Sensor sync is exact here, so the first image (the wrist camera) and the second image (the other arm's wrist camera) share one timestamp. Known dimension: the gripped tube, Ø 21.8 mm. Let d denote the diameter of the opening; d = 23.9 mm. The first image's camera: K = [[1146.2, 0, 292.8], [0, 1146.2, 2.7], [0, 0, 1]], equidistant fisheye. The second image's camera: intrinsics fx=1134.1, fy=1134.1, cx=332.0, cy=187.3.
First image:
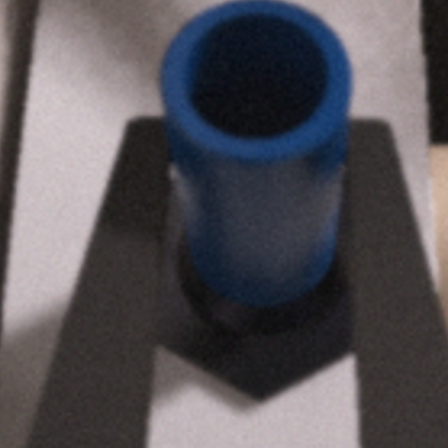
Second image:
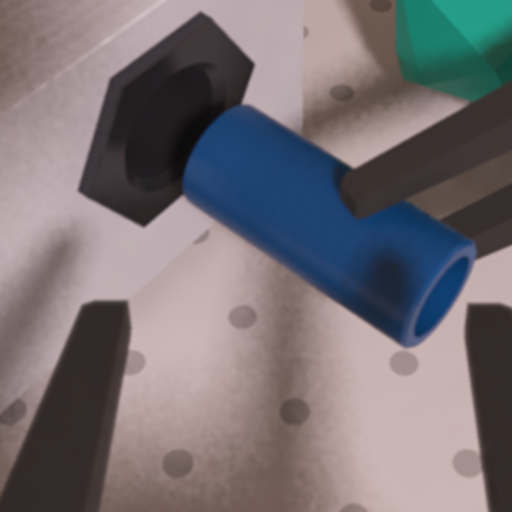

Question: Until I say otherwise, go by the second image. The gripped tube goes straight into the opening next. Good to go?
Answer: Yes. It's lined up and straight, so slide it straight in.

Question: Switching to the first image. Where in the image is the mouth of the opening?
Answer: (263, 260)

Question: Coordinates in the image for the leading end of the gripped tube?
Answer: (261, 237)

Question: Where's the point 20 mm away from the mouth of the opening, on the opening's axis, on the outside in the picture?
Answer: (263, 211)

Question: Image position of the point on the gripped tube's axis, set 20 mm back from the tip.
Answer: (259, 183)

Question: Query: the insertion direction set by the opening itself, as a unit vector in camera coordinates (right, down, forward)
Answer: [-0.02, 0.55, 0.84]

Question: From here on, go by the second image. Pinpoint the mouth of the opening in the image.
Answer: (177, 128)

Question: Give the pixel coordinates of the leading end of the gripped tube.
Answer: (223, 155)

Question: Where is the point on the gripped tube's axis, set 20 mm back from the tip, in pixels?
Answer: (306, 209)

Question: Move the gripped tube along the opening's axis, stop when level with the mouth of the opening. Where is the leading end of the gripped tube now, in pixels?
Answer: (179, 127)

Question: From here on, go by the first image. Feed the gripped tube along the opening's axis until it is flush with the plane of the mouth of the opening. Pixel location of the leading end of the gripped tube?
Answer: (262, 263)
